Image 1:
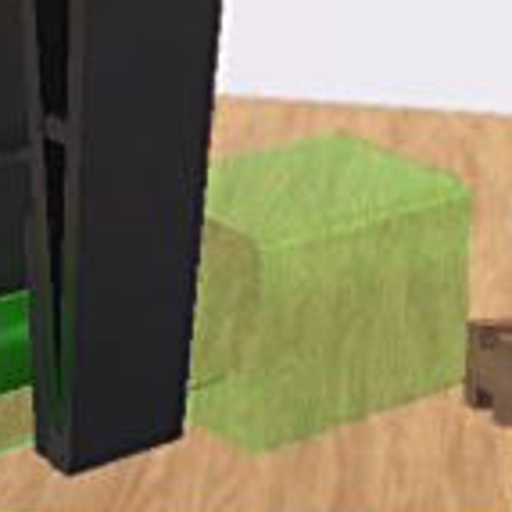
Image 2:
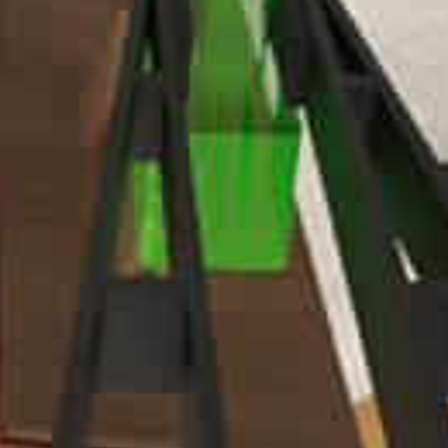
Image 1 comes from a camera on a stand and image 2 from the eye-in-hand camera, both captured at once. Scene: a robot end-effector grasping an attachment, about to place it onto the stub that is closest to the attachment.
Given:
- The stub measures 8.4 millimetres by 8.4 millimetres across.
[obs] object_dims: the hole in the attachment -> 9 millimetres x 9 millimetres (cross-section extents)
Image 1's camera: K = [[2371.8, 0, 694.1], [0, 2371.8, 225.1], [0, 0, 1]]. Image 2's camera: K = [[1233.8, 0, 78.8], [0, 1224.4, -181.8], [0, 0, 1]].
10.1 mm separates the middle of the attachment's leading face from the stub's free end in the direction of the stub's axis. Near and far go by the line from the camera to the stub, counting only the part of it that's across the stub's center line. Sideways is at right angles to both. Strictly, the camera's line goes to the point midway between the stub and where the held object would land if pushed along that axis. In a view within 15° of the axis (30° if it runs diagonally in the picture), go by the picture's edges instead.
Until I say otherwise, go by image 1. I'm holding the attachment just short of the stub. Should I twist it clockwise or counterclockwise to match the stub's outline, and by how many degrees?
Counterclockwise, 5 degrees.

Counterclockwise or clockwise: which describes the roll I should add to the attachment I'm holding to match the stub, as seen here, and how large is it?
Counterclockwise, 5°.

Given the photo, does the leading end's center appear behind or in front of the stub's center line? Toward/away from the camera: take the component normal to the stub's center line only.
in front

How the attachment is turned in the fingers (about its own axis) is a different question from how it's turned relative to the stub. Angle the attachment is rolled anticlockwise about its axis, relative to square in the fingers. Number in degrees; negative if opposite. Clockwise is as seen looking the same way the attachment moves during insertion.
0

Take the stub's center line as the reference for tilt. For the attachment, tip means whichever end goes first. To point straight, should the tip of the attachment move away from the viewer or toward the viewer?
toward

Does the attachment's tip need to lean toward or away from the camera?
It needs to lean toward the camera.

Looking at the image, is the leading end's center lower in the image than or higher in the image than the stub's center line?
higher

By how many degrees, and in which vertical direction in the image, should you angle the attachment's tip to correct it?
11° down

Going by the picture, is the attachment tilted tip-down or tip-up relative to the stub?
tip-up
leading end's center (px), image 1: (398, 255)
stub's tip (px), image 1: (486, 373)
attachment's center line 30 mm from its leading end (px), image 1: (119, 338)
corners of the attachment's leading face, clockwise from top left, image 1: (330, 126), (473, 181), (468, 387), (329, 322)
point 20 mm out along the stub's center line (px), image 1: (288, 389)
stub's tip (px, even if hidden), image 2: (172, 194)
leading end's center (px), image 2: (205, 216)
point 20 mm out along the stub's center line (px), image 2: (218, 103)
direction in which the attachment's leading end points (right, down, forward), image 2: [-0.03, 0.90, 0.44]
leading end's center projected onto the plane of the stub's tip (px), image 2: (180, 262)
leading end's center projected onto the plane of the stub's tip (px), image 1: (497, 250)
